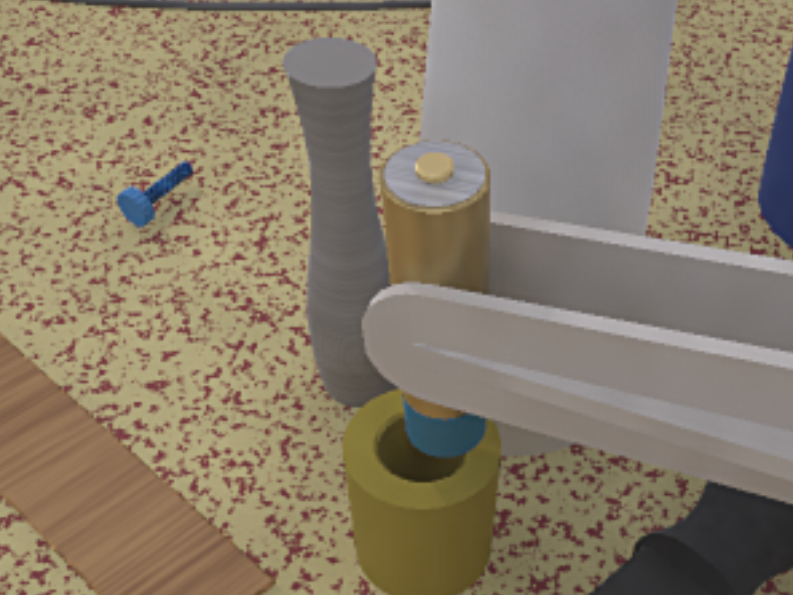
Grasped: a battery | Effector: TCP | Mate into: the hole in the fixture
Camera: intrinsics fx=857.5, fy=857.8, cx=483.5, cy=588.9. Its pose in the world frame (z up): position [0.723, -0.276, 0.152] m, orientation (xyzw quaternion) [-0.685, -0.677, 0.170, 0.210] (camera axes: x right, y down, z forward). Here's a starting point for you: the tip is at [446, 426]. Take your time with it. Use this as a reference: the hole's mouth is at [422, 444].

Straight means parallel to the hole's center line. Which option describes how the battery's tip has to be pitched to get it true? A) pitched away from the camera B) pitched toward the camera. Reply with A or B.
B
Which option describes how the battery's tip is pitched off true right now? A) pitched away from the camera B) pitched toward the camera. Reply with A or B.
A
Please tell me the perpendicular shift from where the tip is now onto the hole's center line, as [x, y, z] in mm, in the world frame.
[-1.0, -4.3, 0.0]
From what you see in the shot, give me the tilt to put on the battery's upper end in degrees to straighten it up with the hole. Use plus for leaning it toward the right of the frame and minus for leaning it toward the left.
2°
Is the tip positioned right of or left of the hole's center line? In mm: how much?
right, 4.3 mm
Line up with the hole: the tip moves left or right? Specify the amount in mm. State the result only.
left, 4.3 mm
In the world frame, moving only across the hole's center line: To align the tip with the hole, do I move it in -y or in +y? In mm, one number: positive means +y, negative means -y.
-4.3
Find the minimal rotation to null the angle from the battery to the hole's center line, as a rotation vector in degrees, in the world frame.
[-2, -3, 0]
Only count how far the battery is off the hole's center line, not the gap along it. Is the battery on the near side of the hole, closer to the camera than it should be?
Yes
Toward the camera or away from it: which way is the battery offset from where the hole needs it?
Toward
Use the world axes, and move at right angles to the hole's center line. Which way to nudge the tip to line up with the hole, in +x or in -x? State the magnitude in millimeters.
-x, 1.0 mm
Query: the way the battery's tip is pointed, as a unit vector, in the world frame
[-0.04, 0.04, -1.00]
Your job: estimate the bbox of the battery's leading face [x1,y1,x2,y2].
[406, 396, 485, 458]
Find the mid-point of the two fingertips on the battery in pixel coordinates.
[385, 294]
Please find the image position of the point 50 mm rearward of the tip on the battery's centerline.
[435, 172]
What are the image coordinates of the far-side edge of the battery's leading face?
[445, 395]
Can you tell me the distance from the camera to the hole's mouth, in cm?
16.1 cm
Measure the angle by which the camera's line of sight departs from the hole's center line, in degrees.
41°
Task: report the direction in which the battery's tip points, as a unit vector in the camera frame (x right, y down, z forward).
[-0.01, 0.48, 0.88]
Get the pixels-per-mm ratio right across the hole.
5.4
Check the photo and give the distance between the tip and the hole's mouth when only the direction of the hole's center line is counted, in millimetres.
6.2 mm
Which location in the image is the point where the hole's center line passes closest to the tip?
[422, 421]
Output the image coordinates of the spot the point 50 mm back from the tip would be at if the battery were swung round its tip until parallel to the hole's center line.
[451, 162]
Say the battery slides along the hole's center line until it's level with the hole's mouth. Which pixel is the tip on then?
[445, 449]
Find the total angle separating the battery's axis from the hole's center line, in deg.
3°
